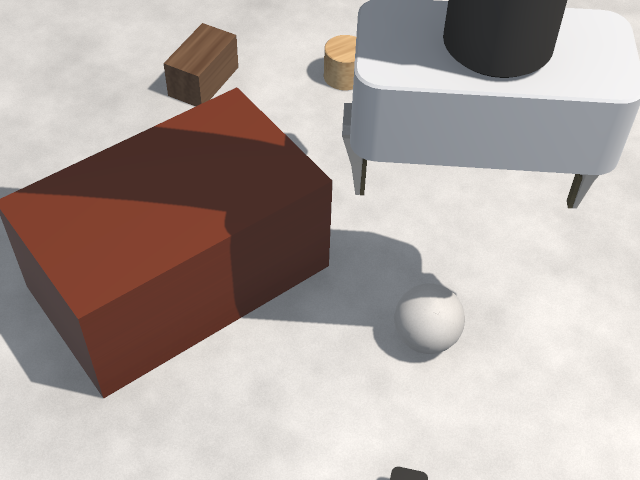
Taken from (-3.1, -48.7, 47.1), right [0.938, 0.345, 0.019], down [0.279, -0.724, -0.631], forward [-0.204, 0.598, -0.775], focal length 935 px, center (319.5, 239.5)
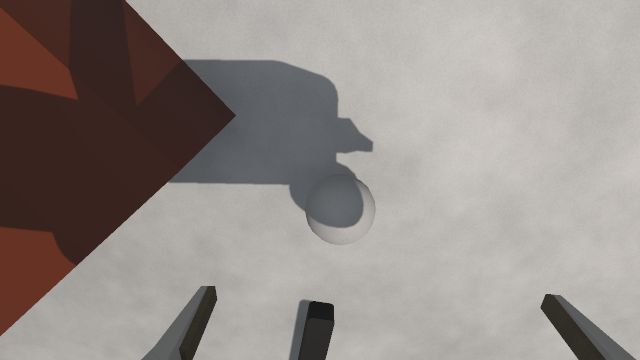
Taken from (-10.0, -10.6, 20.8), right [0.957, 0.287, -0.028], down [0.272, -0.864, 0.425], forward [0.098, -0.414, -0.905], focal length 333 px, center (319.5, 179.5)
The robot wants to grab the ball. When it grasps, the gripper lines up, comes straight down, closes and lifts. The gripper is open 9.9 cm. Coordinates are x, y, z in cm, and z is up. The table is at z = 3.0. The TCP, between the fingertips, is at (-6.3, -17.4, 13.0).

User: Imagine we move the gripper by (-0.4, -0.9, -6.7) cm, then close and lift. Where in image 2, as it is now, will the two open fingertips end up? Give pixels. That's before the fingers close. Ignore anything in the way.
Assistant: (246, 204) and (445, 208)

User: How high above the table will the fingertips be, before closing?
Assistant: 3.3 cm

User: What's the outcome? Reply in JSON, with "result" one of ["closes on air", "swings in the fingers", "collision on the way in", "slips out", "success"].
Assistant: {"result": "slips out"}
